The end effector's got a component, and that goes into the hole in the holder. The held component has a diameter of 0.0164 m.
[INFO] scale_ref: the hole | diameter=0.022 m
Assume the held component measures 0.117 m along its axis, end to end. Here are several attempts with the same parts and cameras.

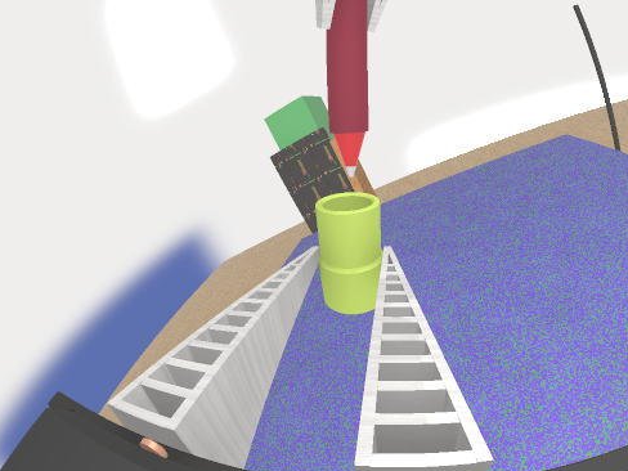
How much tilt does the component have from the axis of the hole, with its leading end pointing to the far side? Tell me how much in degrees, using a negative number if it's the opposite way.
0
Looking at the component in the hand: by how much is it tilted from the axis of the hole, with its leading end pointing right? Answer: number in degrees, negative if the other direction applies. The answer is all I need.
0
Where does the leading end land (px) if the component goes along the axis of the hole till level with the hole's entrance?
(352, 200)

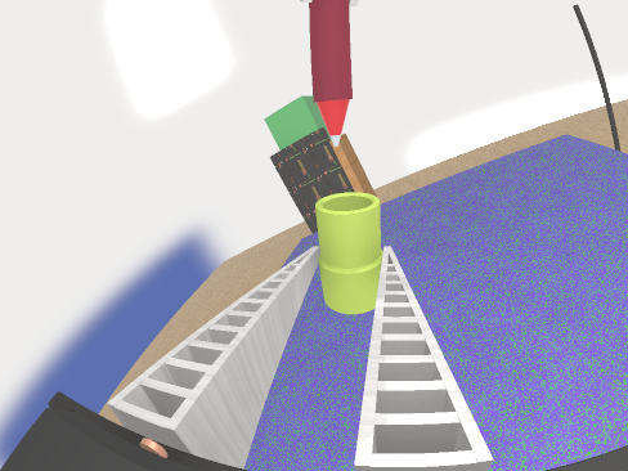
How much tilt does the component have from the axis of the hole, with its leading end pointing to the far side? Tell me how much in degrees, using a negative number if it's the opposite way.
0
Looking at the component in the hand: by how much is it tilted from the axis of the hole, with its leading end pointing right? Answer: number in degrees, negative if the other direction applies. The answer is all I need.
2
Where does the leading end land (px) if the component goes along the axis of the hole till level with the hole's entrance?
(339, 199)

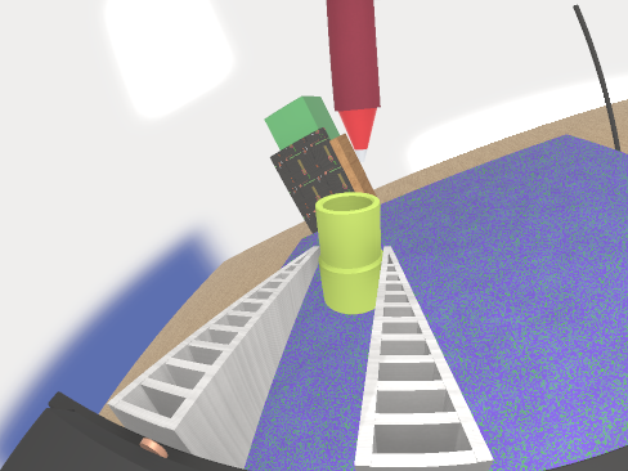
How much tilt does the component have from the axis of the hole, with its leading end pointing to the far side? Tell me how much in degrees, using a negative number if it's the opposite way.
0
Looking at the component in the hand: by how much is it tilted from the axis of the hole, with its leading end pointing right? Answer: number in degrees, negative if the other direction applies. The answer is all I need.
3
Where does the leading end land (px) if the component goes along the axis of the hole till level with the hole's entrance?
(364, 213)

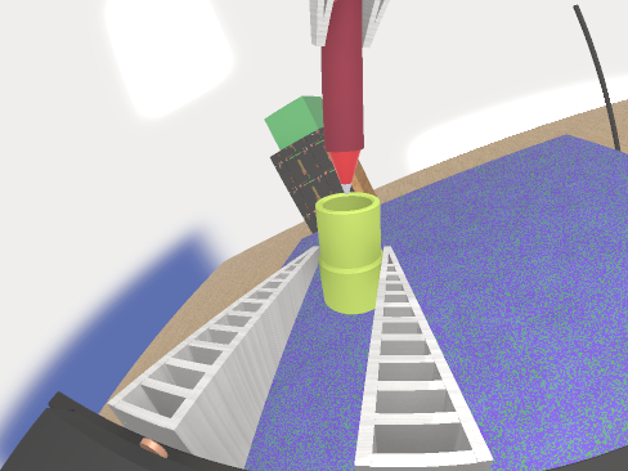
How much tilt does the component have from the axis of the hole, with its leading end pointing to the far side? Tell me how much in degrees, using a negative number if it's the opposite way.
0
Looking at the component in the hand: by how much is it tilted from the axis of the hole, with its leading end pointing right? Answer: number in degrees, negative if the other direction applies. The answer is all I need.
0
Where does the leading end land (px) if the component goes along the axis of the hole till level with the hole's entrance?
(347, 201)

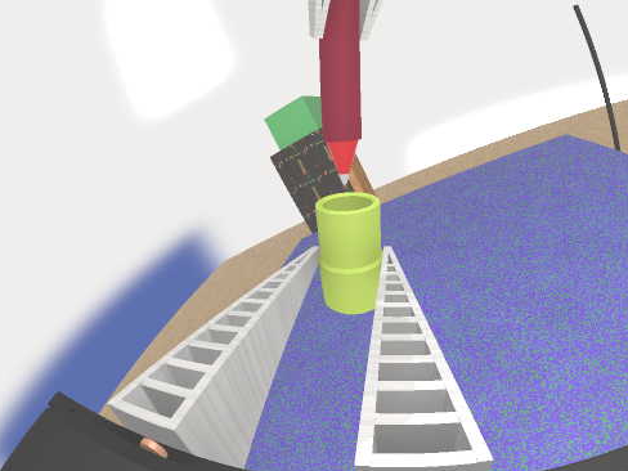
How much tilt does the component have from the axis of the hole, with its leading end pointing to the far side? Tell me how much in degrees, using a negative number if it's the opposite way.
0
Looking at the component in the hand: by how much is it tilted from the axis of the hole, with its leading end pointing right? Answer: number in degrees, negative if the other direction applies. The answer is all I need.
0
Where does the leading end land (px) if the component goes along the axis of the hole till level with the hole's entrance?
(345, 199)

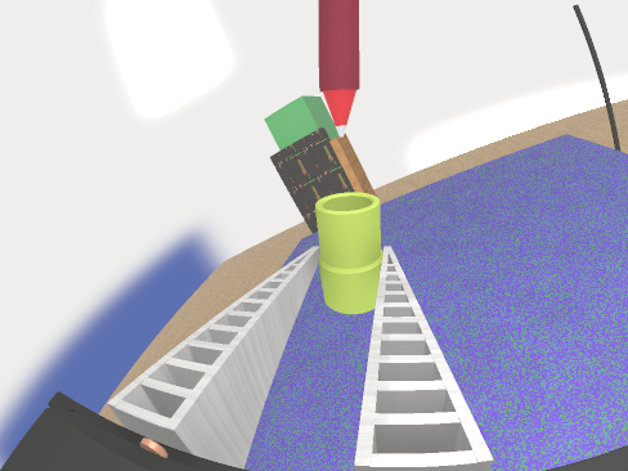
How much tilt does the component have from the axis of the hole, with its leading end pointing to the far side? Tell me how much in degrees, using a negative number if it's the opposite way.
0
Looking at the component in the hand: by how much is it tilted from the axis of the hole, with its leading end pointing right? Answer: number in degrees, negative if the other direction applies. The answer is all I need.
0
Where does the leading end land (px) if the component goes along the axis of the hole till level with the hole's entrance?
(344, 200)

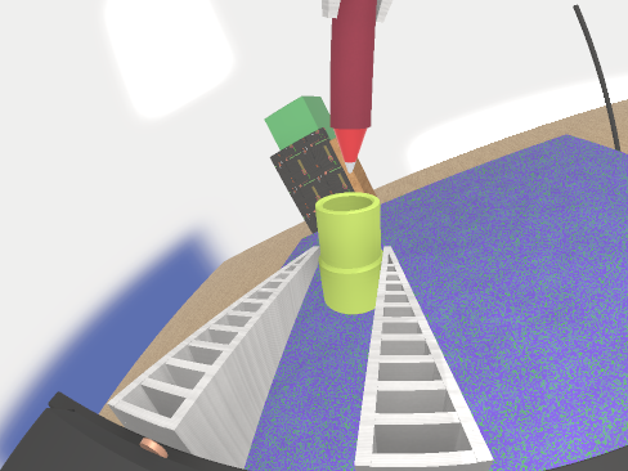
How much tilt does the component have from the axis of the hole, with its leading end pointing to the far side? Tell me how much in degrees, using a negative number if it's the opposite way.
5
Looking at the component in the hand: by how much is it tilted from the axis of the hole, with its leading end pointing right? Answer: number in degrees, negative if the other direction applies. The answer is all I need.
-2
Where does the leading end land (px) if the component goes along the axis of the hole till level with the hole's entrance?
(351, 202)

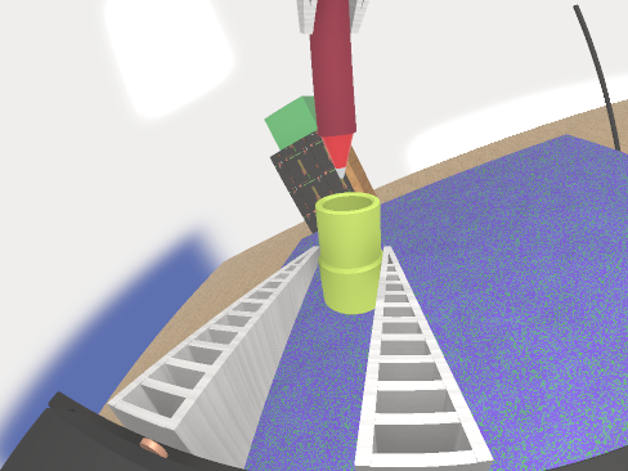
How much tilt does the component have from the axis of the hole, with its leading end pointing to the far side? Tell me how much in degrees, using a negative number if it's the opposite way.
1
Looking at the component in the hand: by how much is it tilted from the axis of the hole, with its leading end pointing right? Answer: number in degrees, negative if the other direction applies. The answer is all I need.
3
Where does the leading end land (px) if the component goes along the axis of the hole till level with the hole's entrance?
(343, 199)
